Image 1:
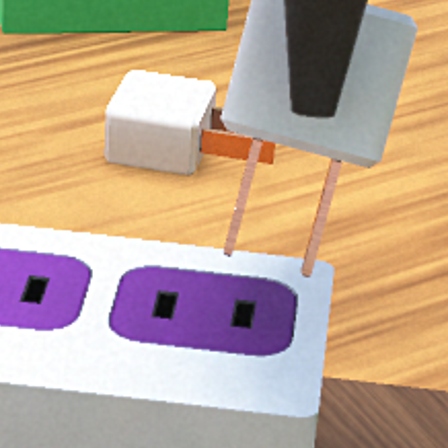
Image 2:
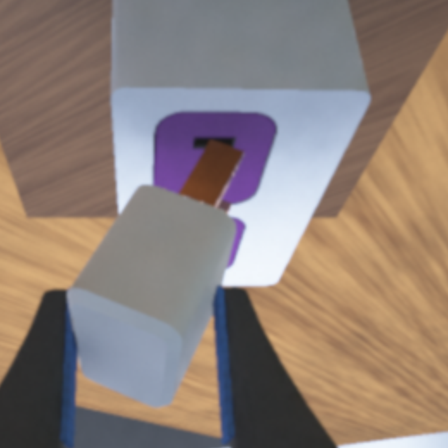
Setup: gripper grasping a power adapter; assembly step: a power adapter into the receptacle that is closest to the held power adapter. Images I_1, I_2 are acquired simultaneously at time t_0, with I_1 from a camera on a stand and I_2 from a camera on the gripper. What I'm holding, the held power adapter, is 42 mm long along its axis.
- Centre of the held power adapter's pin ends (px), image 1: [266, 264]
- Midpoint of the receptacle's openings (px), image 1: [204, 309]
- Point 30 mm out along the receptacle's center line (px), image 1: [217, 142]
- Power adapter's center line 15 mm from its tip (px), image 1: [291, 172]
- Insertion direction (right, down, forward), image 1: [-0.07, 0.81, 0.59]
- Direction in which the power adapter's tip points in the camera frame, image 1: [-0.26, 0.95, 0.18]
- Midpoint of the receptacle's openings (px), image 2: [210, 164]
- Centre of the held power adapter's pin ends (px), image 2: [222, 174]
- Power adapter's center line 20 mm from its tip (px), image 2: [180, 251]
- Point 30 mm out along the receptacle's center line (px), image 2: [220, 295]
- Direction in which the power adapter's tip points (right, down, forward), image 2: [0.39, -0.76, 0.52]
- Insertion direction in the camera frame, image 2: [-0.03, -0.92, 0.40]
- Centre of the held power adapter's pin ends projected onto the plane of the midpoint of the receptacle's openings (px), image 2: [218, 132]
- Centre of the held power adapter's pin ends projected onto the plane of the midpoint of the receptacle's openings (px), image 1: [261, 317]

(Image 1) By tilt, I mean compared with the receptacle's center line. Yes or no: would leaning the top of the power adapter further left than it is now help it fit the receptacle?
yes

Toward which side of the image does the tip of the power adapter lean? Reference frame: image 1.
Left

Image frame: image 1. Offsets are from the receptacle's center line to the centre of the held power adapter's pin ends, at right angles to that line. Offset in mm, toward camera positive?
1.0 mm

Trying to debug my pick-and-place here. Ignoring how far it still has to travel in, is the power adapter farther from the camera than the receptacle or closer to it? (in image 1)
Closer

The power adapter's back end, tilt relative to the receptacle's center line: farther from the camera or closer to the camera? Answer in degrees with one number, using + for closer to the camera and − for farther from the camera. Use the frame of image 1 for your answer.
-25

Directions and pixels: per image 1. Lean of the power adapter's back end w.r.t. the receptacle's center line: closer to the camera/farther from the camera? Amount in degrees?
25° farther

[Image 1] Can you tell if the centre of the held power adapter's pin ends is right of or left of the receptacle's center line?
Right

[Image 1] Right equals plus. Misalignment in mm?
9.2 mm
